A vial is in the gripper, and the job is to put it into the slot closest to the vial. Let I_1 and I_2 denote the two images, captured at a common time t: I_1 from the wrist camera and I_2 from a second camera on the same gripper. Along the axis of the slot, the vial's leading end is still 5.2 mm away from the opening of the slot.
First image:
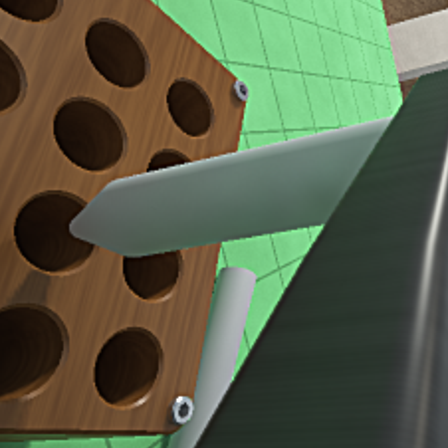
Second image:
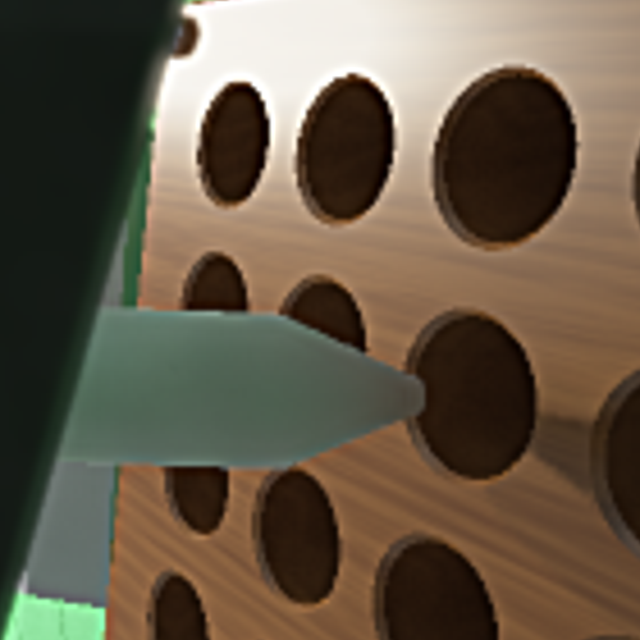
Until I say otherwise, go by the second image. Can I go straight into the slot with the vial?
Yes. It's lined up and straight, so slide it straight in.
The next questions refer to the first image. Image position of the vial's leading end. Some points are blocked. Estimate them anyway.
(78, 228)
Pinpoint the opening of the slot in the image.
(60, 232)
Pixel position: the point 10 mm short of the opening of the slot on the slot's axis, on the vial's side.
(96, 225)
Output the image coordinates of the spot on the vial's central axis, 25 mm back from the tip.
(174, 209)
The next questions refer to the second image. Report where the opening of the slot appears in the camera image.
(463, 397)
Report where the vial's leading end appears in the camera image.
(411, 395)
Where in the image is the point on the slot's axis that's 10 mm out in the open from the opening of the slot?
(366, 393)
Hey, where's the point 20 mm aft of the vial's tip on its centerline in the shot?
(217, 389)
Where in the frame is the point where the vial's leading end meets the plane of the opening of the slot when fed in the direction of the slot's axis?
(462, 397)
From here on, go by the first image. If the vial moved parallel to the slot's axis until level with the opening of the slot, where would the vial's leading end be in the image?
(60, 231)
